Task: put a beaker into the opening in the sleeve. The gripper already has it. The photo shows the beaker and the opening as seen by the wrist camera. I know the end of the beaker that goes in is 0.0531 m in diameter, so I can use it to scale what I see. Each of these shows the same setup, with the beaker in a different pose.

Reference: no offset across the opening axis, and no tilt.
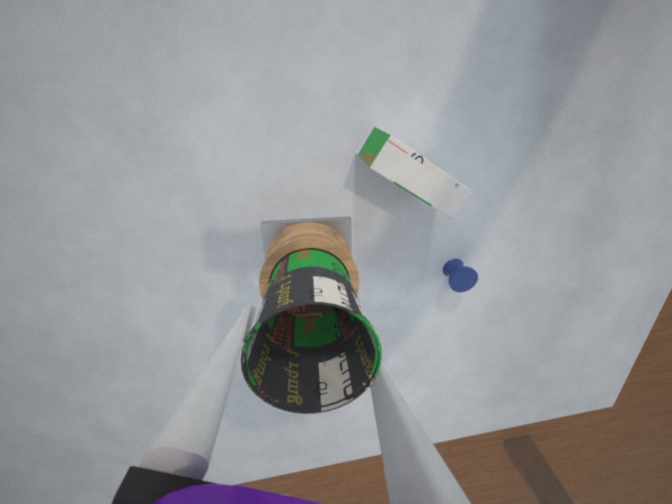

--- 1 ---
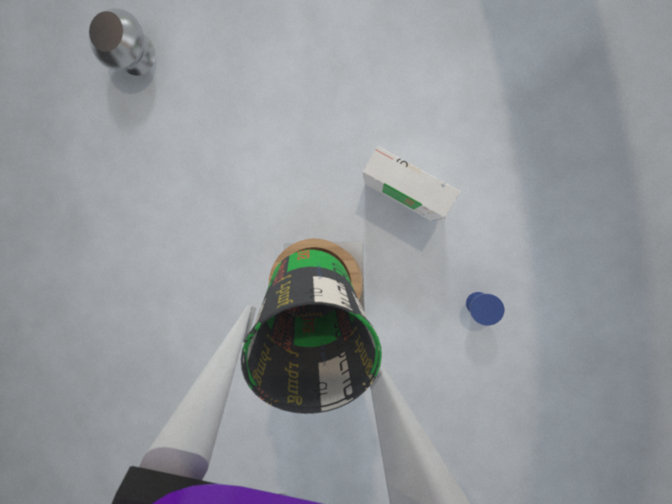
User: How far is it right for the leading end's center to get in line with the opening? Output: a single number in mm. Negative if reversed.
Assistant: -0.4
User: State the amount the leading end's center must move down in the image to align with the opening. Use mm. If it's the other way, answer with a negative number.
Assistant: 0.1
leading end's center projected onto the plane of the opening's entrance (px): (314, 285)
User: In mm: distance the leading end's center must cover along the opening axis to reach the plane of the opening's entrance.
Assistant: Hard to tell when looking along the axis: roughly 0 to 15 mm. A side view would settle it.

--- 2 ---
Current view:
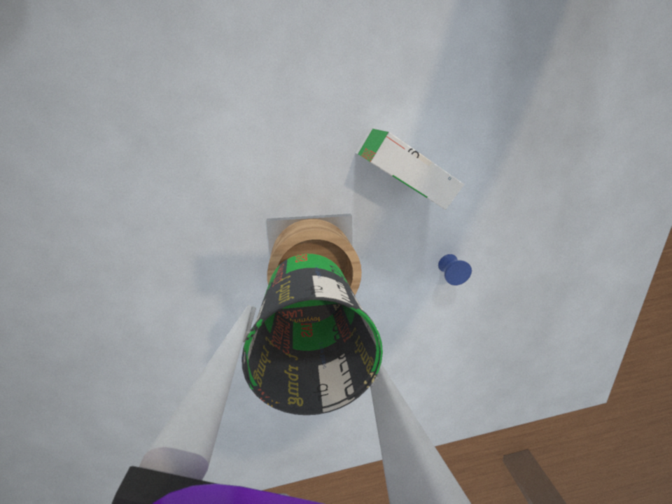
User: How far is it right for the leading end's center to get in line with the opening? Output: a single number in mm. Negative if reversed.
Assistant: 6.4
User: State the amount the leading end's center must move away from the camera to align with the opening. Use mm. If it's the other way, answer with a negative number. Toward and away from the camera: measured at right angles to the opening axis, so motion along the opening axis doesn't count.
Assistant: -4.5
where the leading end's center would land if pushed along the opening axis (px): (307, 283)
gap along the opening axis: 11.7 mm

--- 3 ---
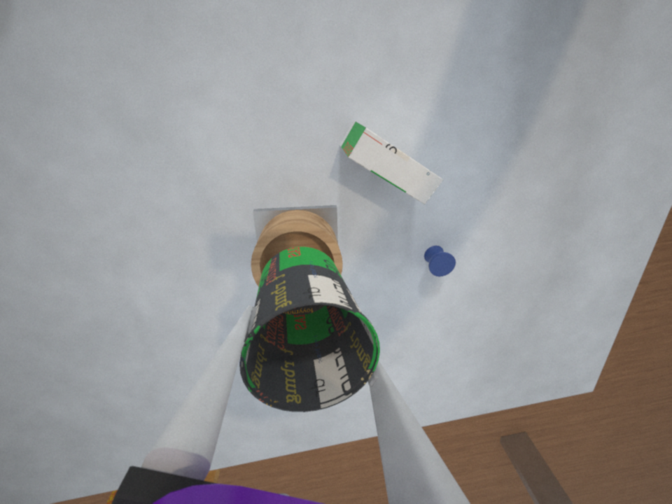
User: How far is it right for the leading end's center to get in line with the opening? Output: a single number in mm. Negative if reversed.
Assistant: -2.6
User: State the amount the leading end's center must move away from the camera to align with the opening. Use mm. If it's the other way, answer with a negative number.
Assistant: -1.1
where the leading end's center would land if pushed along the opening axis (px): (301, 268)
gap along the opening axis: 23.9 mm

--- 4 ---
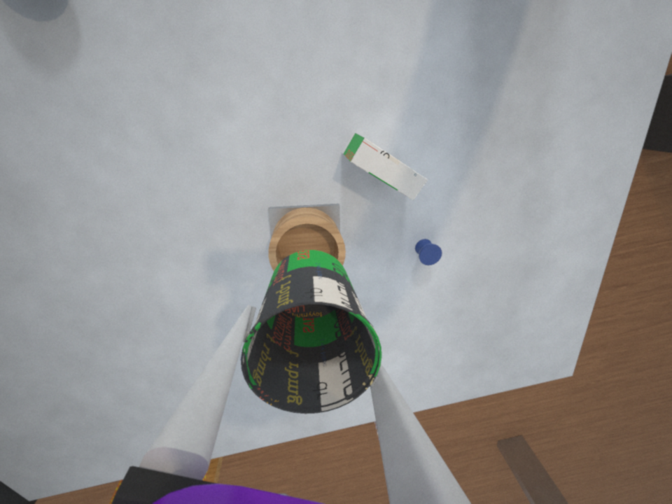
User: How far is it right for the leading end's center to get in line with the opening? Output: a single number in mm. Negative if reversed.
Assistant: 0.0
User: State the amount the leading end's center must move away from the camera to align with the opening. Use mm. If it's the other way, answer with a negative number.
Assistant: 0.0
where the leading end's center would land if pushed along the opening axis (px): (307, 254)
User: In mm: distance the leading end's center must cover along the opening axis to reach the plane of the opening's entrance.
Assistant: Hard to tell from this far: roughly 40 to 67 mm. A closer look would help.

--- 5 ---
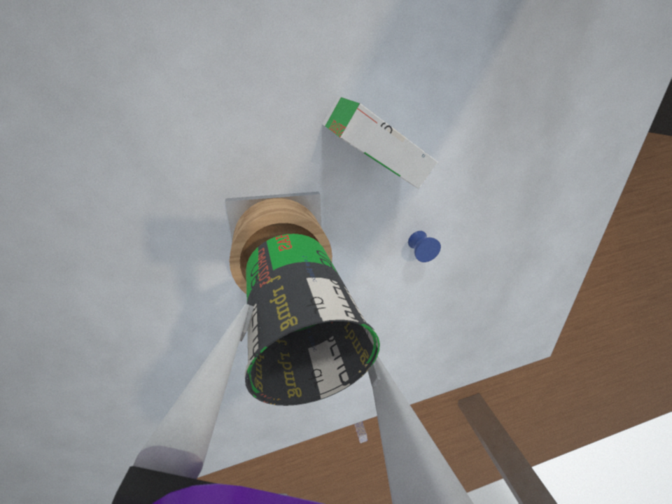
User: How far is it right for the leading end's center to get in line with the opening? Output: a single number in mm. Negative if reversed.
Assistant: -2.6
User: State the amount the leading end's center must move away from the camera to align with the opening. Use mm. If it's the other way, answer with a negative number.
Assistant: -1.0
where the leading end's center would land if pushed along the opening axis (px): (287, 262)
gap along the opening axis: 8.6 mm

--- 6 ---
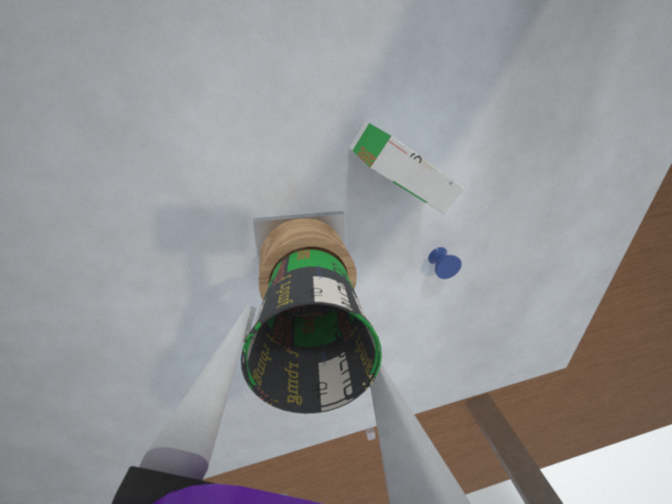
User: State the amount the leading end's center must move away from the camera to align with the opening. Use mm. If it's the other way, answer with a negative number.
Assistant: -0.3
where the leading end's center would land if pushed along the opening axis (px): (309, 283)
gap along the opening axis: 3.6 mm

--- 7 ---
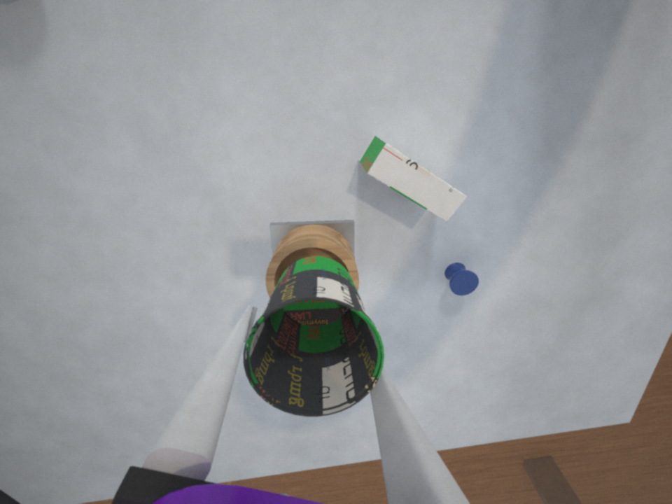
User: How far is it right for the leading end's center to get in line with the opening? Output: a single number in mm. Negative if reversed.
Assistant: -3.0
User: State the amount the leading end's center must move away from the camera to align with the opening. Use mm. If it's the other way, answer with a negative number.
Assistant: -0.7
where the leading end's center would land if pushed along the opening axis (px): (316, 284)
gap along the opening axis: 13.2 mm
